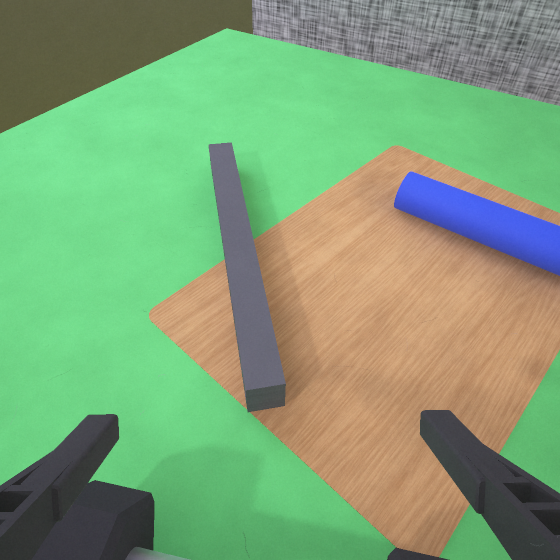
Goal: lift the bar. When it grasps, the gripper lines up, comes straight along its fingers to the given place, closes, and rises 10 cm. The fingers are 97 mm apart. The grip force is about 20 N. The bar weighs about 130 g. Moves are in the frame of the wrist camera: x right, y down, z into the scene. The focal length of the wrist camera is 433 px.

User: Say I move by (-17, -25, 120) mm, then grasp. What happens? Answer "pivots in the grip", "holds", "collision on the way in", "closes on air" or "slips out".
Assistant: holds
